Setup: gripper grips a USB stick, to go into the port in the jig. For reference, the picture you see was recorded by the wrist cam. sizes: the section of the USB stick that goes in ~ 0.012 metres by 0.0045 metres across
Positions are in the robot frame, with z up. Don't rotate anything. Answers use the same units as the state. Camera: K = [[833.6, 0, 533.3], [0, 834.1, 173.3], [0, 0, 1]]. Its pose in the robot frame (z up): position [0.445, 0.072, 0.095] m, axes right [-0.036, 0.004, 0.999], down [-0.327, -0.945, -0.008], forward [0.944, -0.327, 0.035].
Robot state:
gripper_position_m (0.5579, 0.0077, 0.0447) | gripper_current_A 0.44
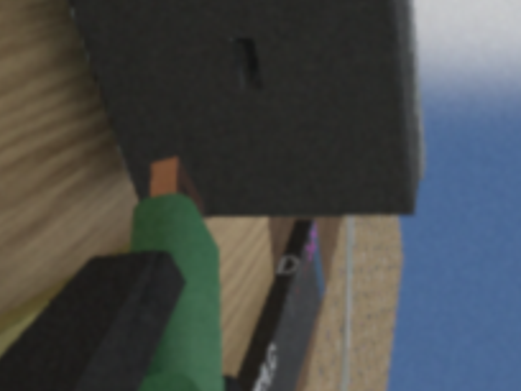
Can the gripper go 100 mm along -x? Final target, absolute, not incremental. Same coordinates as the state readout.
(0.4579, 0.0077, 0.0447)
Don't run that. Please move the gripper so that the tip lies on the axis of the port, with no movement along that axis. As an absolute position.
(0.5564, 0.0125, 0.0496)
